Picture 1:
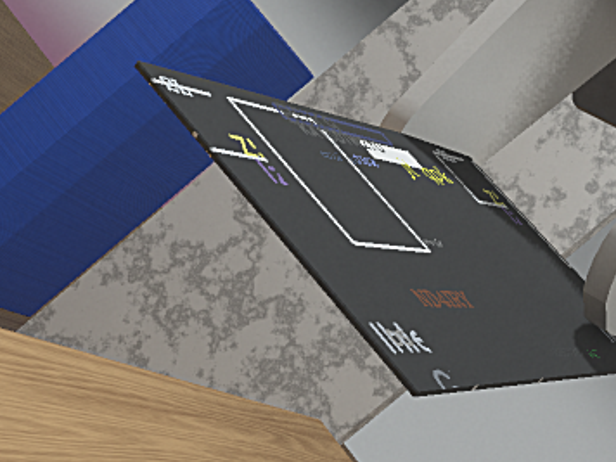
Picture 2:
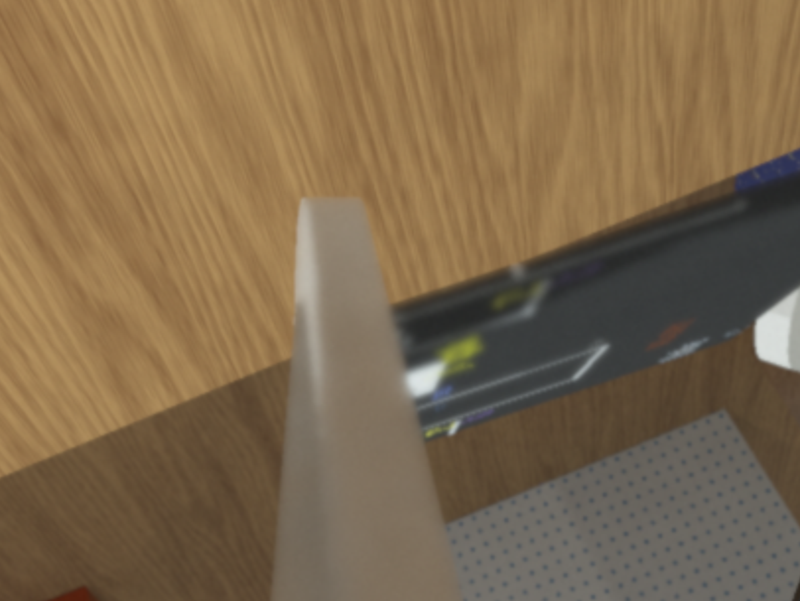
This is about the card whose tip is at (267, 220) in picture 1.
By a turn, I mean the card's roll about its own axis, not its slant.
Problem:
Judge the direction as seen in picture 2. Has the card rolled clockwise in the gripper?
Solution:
No
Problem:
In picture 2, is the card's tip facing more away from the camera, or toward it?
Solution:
Away
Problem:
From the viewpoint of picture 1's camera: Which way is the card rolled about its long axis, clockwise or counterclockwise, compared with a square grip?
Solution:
Clockwise
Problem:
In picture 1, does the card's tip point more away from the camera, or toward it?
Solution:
Toward
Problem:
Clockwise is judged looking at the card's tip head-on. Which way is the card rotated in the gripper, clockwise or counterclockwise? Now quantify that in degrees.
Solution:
Clockwise, 17 degrees
